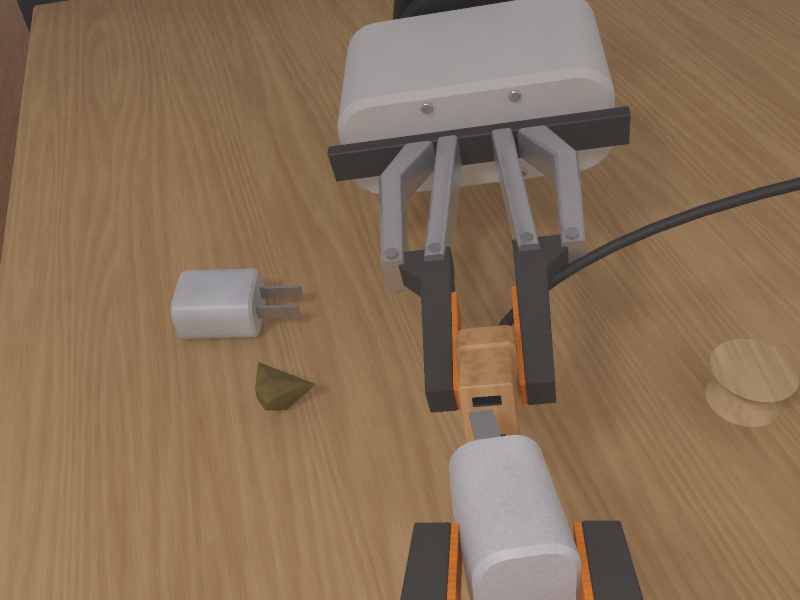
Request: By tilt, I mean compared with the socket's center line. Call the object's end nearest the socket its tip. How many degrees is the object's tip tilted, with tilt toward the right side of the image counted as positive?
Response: -11°

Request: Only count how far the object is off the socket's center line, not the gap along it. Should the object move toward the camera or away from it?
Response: away

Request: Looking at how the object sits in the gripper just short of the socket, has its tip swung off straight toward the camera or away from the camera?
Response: Its tip has swung 5° toward the camera.

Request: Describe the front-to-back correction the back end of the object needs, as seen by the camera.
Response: Leaning toward the camera

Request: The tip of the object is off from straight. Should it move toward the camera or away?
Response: away

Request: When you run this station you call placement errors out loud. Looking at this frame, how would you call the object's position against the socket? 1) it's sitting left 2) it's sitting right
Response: 1

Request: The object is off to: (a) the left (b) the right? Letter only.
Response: a

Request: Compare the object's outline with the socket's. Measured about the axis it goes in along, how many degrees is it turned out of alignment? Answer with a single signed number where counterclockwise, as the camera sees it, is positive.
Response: -3 degrees

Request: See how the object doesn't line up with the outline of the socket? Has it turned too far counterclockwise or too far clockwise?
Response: clockwise

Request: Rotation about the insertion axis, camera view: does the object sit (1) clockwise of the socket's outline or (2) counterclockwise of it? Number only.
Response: 1
